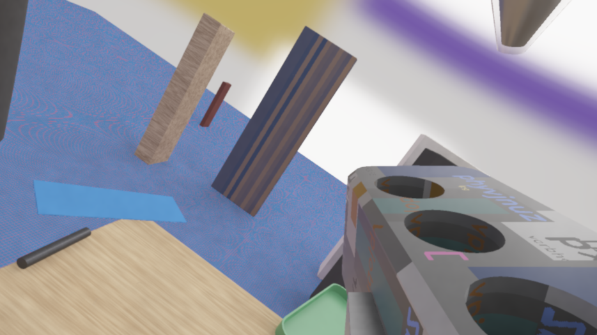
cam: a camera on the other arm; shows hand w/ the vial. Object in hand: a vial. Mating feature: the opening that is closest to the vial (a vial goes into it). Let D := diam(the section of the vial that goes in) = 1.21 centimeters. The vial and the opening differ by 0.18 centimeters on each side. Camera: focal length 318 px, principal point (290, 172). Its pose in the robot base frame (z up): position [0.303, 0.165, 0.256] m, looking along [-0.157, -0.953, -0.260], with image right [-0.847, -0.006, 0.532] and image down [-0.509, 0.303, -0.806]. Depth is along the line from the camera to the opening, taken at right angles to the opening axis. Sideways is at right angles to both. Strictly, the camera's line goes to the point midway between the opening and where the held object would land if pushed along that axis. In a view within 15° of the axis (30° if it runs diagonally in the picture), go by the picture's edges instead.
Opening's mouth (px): (451, 228)
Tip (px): (510, 50)
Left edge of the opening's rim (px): (405, 218)
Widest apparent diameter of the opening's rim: 104 px
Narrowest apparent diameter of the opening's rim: 38 px
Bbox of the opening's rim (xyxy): [404, 209, 505, 252]
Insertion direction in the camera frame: [0.00, 0.95, 0.30]
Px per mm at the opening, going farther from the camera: 2.4
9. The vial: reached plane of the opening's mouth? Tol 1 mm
No
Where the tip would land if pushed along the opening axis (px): (471, 248)
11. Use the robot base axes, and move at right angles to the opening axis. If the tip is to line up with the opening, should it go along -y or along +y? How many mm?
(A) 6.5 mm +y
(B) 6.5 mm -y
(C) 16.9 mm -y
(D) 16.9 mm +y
B
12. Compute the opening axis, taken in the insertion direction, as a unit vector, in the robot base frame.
[-0.53, 0.00, -0.85]
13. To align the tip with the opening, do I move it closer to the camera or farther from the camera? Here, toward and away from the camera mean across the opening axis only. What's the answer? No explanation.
Farther
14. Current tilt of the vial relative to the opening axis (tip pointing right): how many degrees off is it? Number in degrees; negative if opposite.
-7
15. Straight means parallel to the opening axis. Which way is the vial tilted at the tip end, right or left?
Left
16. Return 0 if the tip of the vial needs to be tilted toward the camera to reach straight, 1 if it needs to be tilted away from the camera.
0
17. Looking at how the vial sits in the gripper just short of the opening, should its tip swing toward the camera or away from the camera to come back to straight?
Its tip should swing 20° toward the camera.
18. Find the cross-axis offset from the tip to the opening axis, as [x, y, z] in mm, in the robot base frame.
[-0.1, -6.5, 0.0]
